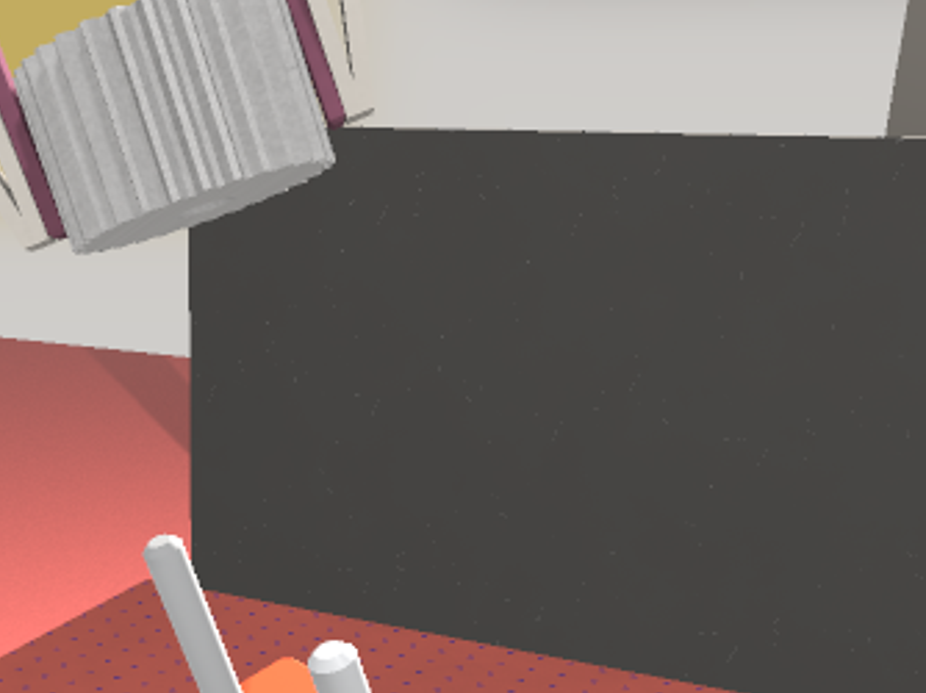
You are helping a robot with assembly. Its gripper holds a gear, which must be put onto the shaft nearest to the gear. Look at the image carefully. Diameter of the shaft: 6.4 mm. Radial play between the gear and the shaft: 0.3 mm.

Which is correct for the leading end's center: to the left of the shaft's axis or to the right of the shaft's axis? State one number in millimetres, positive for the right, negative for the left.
3.0

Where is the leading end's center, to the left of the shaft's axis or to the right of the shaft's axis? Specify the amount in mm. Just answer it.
right, 3.0 mm

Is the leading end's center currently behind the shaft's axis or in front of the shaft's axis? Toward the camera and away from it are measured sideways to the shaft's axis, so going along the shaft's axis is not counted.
behind

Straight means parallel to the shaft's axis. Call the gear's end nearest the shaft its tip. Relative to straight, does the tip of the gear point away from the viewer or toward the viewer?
toward

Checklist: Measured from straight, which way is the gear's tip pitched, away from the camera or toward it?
The tip is pitched 19° toward the camera.
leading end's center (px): [204, 208]
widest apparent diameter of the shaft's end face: 31 px
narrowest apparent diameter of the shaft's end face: 16 px
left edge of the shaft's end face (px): [314, 654]
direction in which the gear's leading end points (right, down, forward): [0.32, 0.93, 0.19]
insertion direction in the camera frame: [0.31, 0.81, 0.50]
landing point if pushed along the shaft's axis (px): [348, 633]
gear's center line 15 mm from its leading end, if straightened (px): [154, 63]
